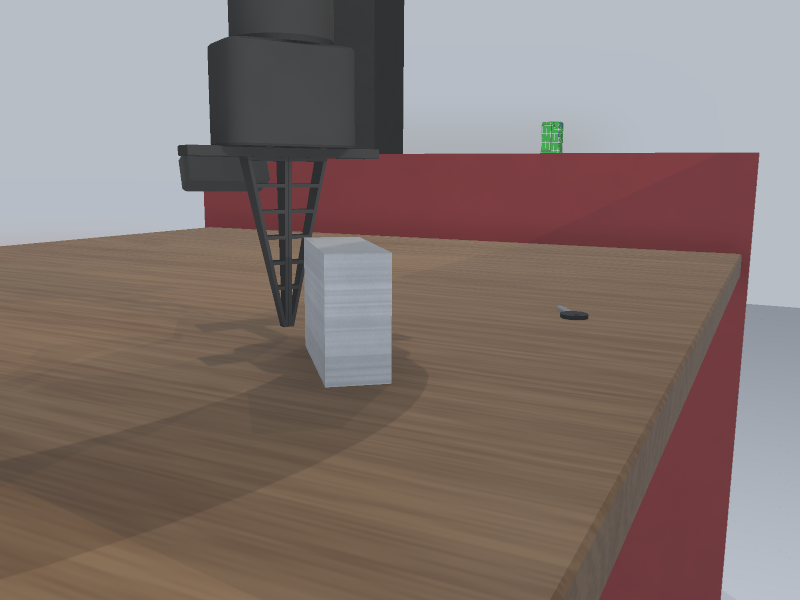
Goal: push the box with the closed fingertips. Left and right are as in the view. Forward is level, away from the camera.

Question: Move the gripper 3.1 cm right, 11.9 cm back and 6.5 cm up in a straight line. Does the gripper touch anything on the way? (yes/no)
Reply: yes
